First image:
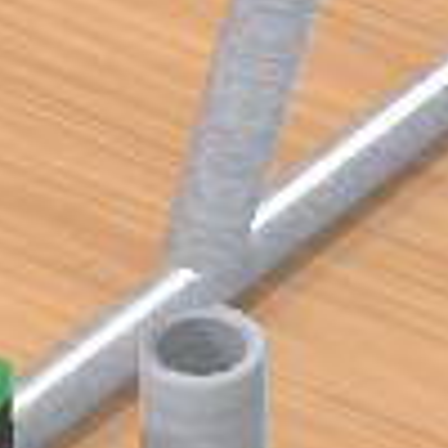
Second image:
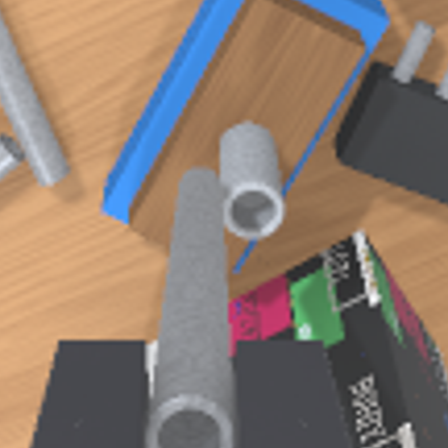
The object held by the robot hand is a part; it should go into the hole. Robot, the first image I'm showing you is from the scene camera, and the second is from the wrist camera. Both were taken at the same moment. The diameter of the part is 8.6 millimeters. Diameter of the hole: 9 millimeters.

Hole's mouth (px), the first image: (201, 341)
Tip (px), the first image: (201, 252)
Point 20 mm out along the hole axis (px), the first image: (200, 184)
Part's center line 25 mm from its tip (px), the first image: (260, 40)
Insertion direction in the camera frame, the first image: [-0.06, 0.82, 0.57]
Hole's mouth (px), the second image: (253, 212)
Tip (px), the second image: (200, 188)
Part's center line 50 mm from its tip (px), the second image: (198, 243)
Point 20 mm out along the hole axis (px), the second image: (257, 261)
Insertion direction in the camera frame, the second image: [0.00, -0.41, 0.91]
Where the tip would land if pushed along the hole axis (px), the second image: (200, 185)
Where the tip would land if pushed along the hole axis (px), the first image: (201, 263)

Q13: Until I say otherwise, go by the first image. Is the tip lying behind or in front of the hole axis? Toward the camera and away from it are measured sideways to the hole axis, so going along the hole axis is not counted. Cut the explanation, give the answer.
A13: Behind

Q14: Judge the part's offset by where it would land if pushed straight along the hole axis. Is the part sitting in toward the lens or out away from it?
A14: out

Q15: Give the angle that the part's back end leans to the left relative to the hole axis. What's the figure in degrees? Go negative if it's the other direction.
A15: -14

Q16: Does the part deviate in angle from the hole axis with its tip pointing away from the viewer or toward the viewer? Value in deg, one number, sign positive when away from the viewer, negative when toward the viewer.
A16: -9

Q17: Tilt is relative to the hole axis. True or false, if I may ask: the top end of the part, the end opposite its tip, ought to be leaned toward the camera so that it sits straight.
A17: True
